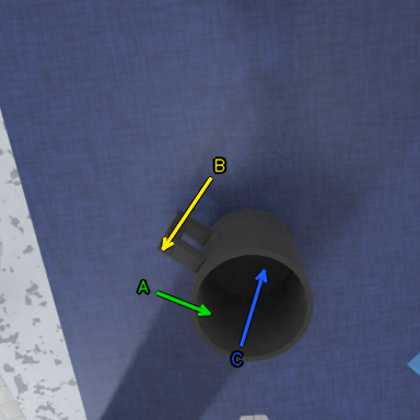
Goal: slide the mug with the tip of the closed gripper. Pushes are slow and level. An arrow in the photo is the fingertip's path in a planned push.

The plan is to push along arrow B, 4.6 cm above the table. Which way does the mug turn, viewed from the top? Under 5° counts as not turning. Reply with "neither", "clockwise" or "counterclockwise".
counterclockwise
